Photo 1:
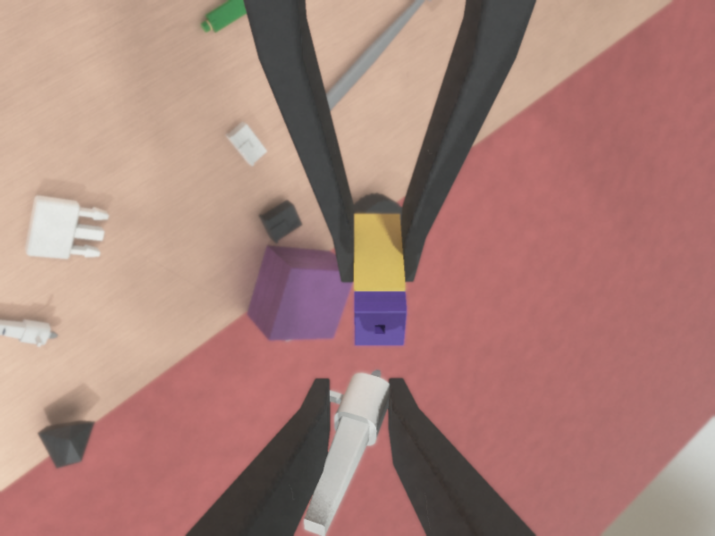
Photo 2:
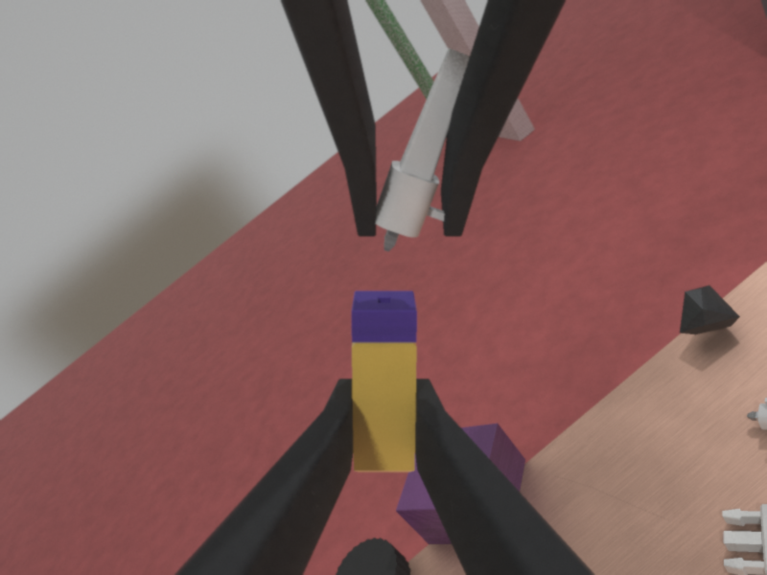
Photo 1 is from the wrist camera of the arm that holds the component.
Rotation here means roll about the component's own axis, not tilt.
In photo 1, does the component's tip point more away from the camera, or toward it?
away
